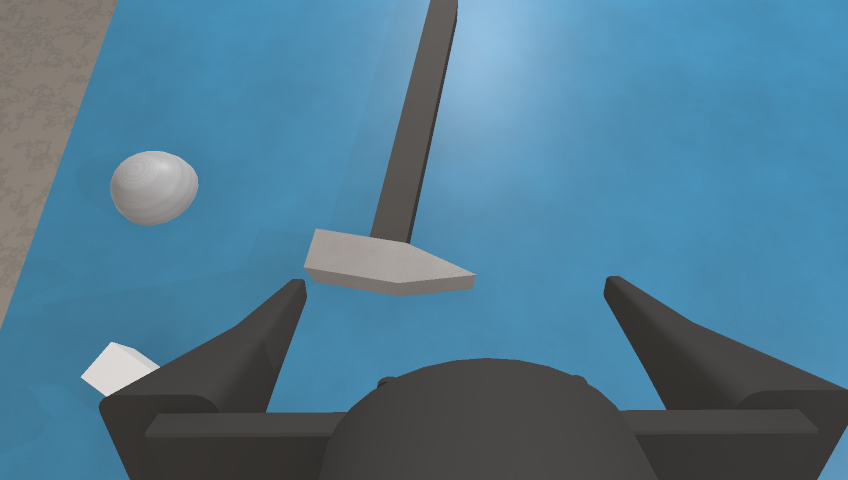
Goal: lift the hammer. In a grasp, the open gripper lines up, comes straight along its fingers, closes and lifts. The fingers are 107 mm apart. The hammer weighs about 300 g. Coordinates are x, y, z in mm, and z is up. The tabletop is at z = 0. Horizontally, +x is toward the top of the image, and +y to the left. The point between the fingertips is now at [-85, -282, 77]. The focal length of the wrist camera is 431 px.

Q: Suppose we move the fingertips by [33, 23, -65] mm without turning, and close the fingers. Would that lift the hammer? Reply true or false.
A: true

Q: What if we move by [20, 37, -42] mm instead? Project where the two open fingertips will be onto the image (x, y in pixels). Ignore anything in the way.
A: [255, 276] and [484, 274]

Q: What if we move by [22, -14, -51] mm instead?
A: [366, 278] and [586, 276]

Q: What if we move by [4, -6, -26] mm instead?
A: [337, 299] and [593, 297]

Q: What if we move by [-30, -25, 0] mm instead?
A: [372, 376] and [699, 373]

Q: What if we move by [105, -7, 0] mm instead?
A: [347, 71] and [579, 68]

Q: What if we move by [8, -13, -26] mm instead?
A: [355, 289] and [609, 287]
